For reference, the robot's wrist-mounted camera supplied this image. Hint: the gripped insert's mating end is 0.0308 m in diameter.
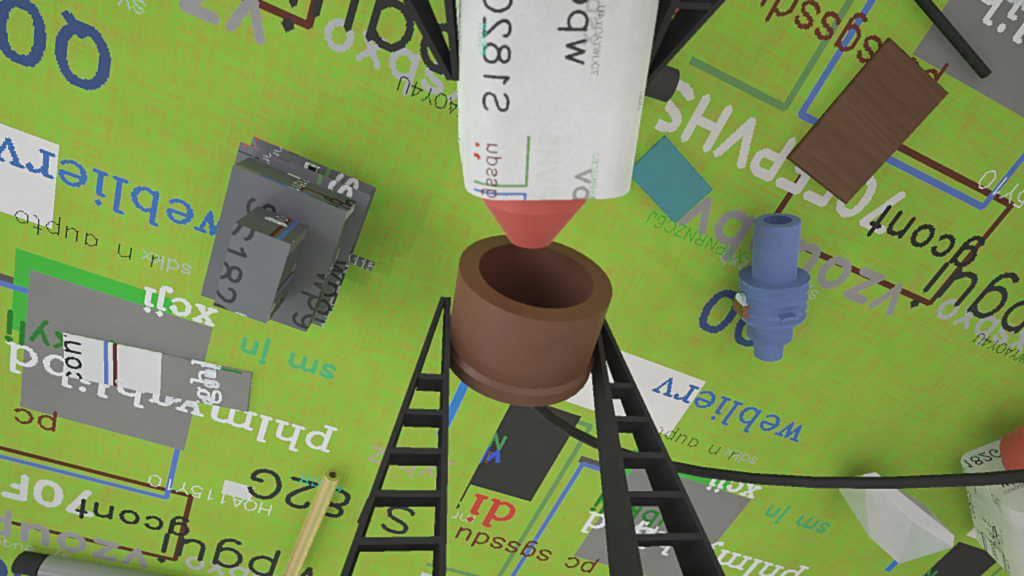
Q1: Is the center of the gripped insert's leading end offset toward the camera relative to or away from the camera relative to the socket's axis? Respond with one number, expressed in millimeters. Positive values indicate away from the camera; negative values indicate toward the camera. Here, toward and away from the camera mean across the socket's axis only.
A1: 4.5

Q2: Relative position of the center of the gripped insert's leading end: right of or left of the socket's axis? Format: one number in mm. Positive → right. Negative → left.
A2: -4.2

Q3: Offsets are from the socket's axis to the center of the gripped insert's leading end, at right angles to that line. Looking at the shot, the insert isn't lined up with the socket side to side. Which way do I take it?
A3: Right

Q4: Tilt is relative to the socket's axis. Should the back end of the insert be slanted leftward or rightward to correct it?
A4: It should be slanted rightward.
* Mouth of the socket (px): (536, 273)
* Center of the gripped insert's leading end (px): (530, 238)
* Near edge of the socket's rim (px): (529, 305)
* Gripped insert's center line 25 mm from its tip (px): (535, 156)
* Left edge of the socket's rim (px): (479, 259)
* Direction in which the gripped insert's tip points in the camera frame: [-0.03, 0.86, 0.51]
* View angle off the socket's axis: 59 degrees
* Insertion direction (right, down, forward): [-0.18, 0.82, 0.54]

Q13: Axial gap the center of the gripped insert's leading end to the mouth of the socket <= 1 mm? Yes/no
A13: No
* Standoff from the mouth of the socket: 8.4 mm
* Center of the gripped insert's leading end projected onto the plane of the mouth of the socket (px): (524, 262)
